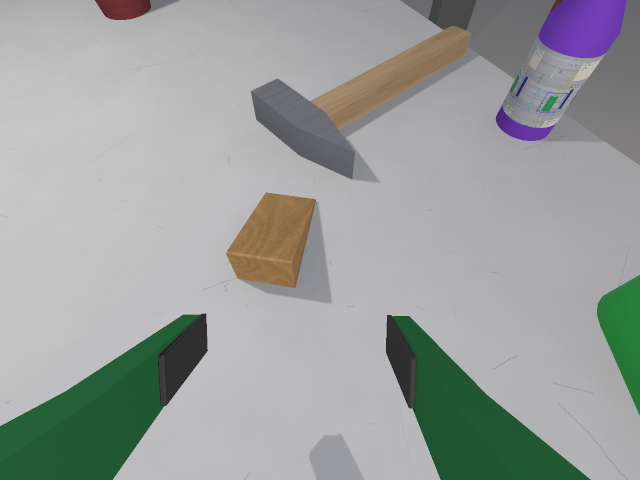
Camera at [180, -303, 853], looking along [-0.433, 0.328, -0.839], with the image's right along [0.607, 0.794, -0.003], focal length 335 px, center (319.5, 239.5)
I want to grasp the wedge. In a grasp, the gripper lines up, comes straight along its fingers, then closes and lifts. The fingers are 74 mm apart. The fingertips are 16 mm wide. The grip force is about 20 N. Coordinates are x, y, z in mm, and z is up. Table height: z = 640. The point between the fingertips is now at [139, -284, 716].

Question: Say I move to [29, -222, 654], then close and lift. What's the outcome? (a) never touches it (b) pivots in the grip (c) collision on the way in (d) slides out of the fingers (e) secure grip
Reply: d

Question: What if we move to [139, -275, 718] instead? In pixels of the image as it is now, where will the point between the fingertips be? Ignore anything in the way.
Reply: [314, 318]
